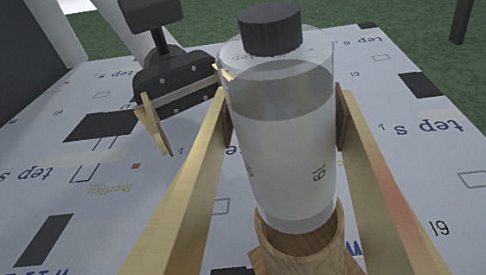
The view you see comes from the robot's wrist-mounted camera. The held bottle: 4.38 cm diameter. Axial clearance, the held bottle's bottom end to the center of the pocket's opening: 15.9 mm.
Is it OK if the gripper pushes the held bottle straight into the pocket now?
Yes. It's lined up and straight, so slide it straight in.
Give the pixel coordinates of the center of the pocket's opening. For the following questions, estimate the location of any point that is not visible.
[298, 213]
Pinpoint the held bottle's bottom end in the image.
[295, 196]
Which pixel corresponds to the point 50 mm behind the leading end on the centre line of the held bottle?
[285, 128]
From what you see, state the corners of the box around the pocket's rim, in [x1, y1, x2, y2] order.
[260, 180, 338, 254]
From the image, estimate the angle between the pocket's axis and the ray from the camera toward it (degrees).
31.6°
